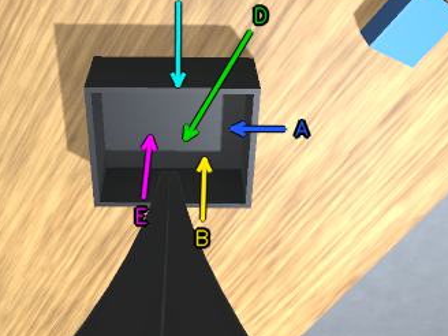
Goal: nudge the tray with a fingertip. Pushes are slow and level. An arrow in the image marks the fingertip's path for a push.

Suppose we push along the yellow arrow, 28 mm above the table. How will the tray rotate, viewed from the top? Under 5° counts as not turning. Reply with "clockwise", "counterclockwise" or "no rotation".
counterclockwise
